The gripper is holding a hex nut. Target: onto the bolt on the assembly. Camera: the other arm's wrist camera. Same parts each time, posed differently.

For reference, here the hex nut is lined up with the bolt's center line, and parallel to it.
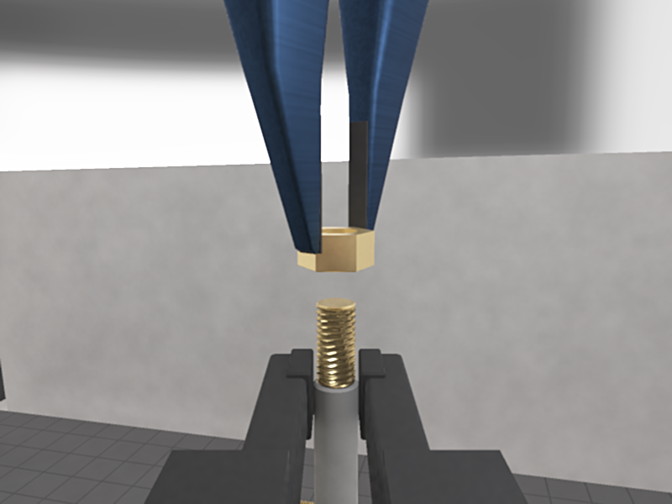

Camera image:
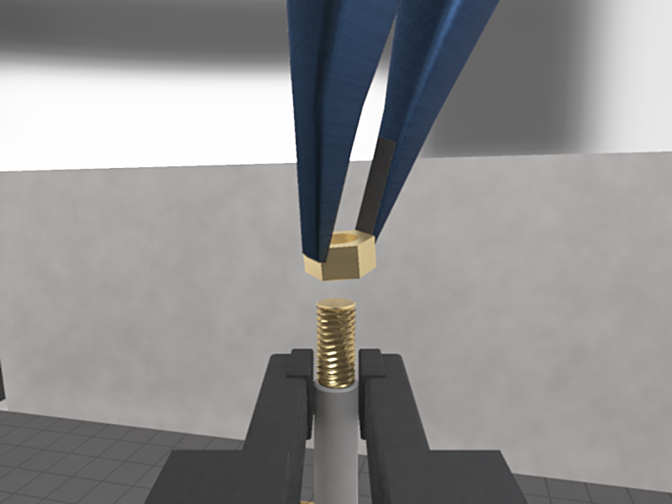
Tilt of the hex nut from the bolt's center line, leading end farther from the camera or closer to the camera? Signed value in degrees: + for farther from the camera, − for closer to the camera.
7
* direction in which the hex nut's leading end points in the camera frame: [0.08, 0.96, 0.28]

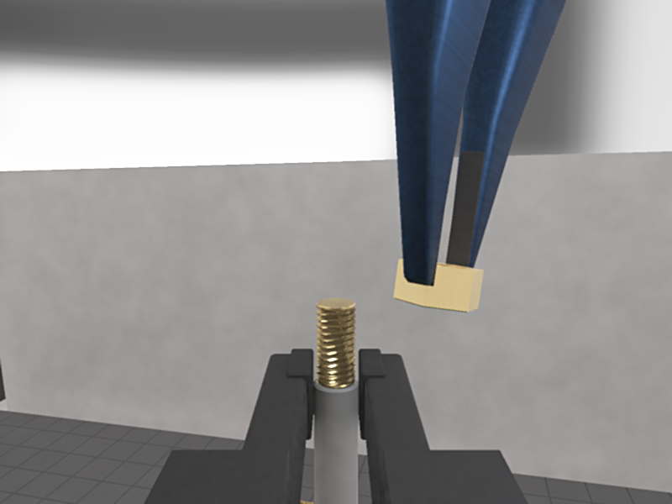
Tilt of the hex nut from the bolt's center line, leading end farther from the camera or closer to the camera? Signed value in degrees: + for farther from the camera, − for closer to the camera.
-7
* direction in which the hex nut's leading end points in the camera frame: [-0.13, 0.99, 0.04]

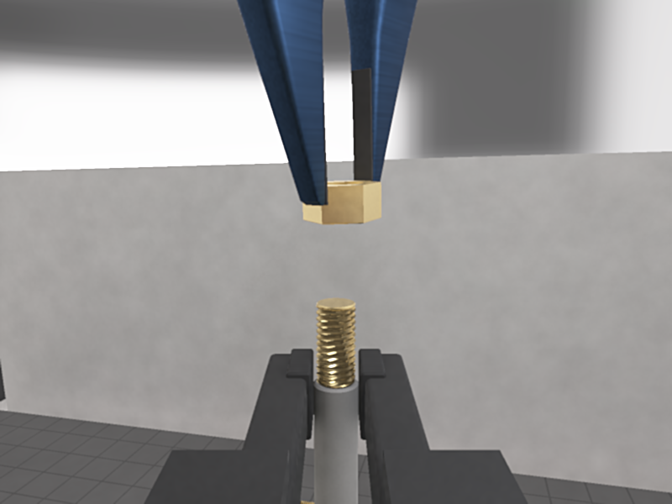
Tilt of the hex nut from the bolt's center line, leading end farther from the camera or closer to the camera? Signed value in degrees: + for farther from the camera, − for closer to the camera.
3
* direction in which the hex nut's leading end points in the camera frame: [0.03, 0.98, 0.20]

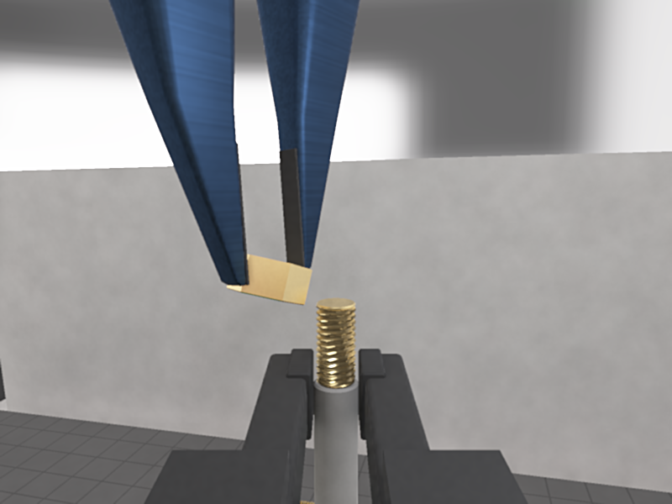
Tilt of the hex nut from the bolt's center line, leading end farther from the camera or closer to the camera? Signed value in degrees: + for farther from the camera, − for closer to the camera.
-13
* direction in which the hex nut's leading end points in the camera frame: [-0.21, 0.97, -0.09]

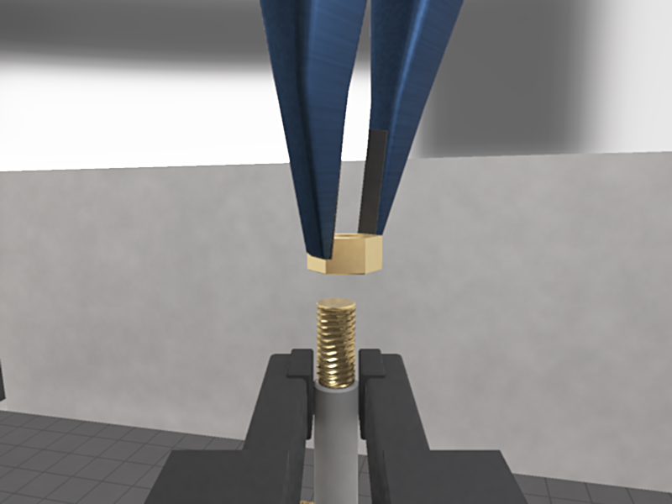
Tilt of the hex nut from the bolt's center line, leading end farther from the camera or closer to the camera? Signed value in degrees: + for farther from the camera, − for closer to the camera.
-3
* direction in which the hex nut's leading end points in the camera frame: [0.00, 0.99, 0.11]
